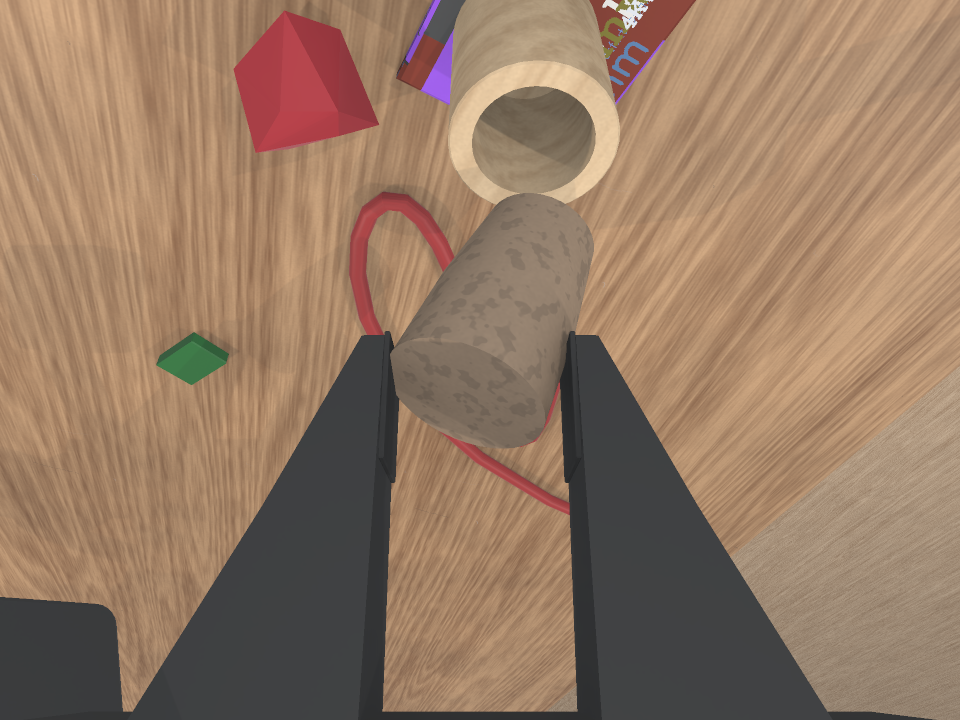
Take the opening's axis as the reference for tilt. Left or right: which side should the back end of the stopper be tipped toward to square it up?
Right
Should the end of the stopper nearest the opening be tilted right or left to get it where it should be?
left
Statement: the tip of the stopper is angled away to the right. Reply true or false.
true
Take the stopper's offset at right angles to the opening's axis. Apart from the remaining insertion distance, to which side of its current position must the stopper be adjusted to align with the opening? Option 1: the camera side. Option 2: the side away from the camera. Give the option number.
1
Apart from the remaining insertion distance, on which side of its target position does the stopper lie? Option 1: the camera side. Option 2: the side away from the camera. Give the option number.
2
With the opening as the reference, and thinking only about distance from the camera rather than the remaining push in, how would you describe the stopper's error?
Further from the camera than the target
